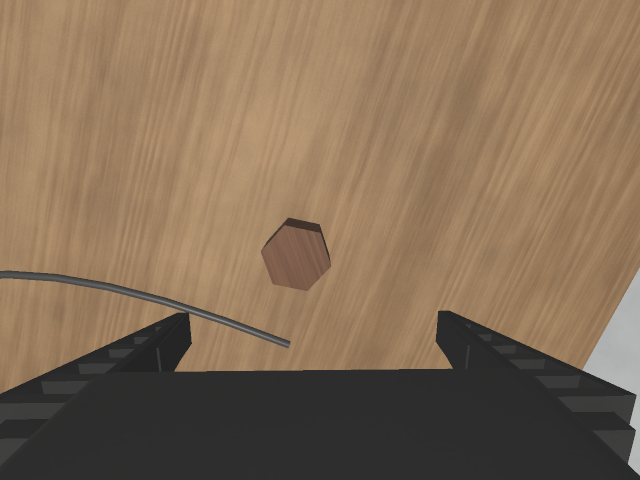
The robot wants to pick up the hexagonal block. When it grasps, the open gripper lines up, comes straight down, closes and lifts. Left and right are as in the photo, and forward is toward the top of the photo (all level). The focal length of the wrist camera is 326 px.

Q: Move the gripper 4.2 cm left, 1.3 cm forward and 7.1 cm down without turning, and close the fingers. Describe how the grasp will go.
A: A finger hits the hexagonal block on the way in.
